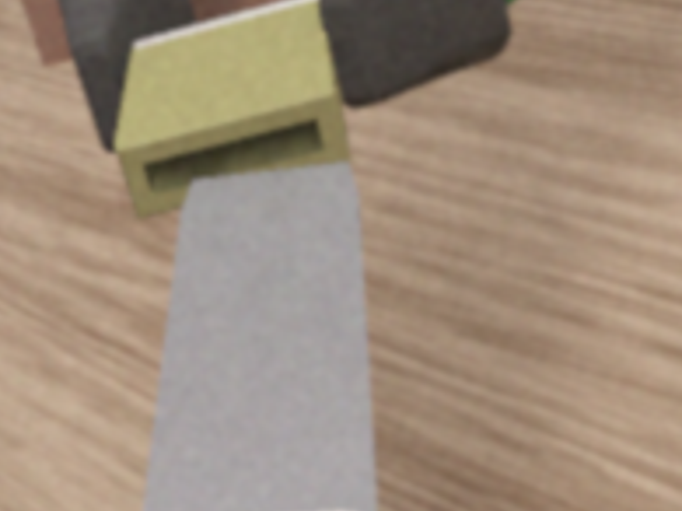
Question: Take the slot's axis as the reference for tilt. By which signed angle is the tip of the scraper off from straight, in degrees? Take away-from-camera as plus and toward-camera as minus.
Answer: -5°

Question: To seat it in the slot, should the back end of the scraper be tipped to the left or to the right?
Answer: right

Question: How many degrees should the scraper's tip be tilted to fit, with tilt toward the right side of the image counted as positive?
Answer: -2°

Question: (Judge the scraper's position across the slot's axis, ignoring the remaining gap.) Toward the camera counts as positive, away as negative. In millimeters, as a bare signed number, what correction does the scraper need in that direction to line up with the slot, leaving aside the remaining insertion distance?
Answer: -4.1

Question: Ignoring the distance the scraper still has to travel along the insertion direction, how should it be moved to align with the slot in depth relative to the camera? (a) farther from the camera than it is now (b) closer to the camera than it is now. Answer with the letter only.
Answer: a

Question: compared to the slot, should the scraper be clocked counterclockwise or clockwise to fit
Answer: counterclockwise

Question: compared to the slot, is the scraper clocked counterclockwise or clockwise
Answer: clockwise

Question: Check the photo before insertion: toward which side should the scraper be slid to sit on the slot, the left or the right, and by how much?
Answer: The left, 4.4 mm

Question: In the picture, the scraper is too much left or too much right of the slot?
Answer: Too much right

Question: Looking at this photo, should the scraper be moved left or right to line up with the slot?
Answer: It should be moved left.
